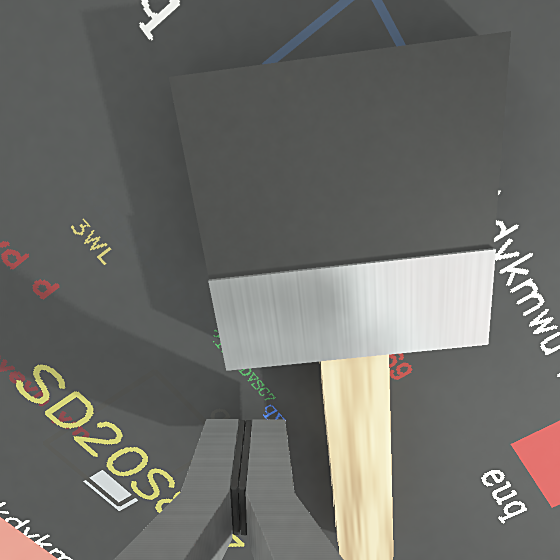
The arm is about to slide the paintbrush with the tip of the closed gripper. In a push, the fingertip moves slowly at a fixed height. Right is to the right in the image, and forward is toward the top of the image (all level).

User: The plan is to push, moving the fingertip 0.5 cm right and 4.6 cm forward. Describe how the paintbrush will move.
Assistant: It slides, and turns clockwise by about 15° (seen from above).

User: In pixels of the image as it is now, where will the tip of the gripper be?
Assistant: (259, 302)

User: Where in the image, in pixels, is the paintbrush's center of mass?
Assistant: (349, 308)
